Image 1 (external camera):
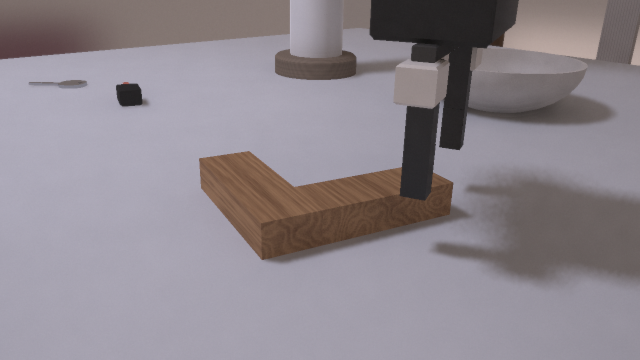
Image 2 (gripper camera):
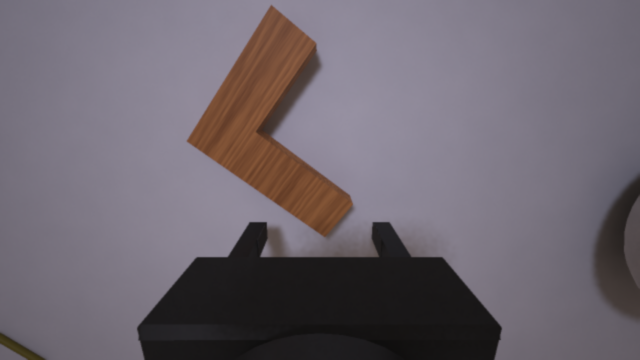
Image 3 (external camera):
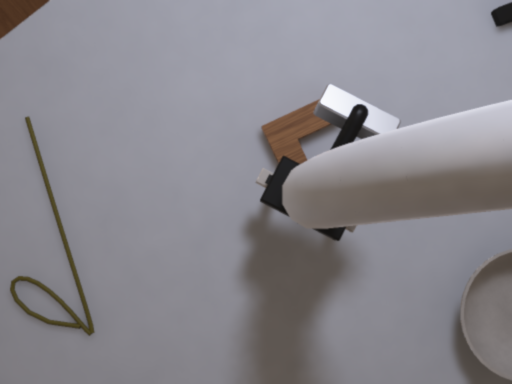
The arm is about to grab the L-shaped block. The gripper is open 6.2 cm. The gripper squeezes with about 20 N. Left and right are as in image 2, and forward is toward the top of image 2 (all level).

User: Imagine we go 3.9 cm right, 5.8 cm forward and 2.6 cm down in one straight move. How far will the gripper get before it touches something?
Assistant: About 2.2 cm
